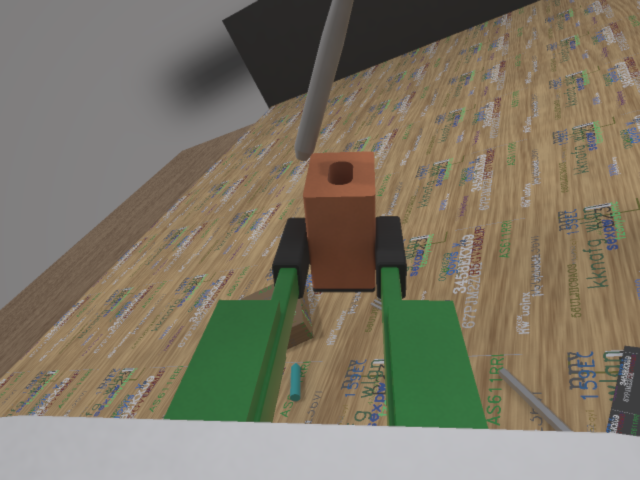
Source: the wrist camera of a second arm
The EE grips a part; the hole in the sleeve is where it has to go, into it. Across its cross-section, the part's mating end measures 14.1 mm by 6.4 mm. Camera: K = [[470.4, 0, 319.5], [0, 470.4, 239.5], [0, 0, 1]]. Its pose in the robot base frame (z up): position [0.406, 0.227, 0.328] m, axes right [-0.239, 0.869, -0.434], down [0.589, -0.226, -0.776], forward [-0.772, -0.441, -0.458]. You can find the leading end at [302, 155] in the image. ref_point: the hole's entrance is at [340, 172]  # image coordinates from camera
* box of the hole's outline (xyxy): [327, 161, 353, 185]
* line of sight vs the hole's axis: 62°
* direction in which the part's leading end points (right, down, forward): [-0.26, 0.81, 0.52]
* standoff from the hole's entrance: 3.6 mm
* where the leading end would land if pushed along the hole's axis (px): [303, 165]
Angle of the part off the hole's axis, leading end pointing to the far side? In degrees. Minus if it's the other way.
-3
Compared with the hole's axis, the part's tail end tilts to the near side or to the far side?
far side
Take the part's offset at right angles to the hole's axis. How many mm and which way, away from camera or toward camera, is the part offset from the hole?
6.7 mm away from the camera.
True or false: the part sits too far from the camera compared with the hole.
True
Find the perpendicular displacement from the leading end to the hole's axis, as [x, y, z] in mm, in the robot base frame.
[3.3, 12.1, -5.0]
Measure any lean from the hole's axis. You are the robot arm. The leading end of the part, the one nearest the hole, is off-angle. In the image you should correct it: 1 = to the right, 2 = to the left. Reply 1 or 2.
1
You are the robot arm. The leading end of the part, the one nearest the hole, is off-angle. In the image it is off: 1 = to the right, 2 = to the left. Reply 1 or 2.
2
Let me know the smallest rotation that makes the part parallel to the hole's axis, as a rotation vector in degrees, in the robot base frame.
[18, 7, -3]
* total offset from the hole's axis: 13.5 mm
